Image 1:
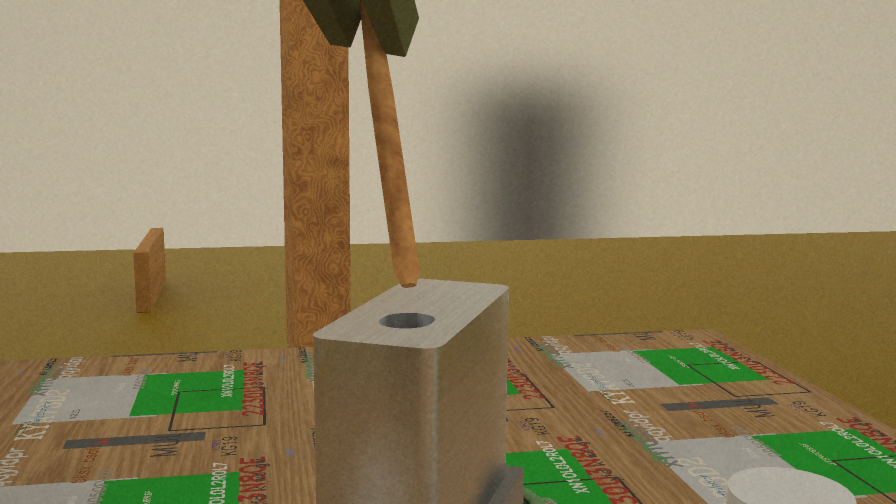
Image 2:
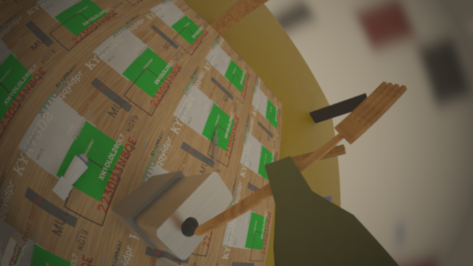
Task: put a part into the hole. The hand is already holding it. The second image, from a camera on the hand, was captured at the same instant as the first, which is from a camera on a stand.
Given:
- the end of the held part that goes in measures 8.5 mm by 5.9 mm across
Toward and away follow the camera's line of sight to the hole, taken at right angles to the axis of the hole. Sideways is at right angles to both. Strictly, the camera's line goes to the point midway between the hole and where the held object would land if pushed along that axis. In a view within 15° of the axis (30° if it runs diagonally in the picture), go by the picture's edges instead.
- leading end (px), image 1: (408, 285)
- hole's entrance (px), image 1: (406, 320)
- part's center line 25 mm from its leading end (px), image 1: (395, 193)
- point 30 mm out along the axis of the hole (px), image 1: (407, 206)
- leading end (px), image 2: (196, 232)
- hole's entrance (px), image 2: (190, 226)
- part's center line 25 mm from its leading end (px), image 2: (219, 220)
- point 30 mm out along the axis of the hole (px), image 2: (216, 232)
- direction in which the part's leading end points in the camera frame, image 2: [-0.70, 0.63, 0.35]
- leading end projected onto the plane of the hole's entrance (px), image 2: (189, 230)
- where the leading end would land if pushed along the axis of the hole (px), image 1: (408, 323)
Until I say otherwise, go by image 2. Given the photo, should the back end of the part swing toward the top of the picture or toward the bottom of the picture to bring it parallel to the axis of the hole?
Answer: down
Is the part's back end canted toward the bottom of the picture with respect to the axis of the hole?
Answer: no
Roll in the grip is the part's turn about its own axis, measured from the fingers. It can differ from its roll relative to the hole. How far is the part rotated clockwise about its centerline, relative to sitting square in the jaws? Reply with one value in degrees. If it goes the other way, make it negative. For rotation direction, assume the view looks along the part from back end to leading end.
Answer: 2.5
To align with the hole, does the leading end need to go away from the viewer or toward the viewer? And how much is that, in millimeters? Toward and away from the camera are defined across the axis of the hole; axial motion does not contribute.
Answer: away, 0.1 mm
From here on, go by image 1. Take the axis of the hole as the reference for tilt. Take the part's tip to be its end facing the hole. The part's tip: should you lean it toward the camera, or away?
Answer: away
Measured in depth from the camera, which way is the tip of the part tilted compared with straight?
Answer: Toward the camera
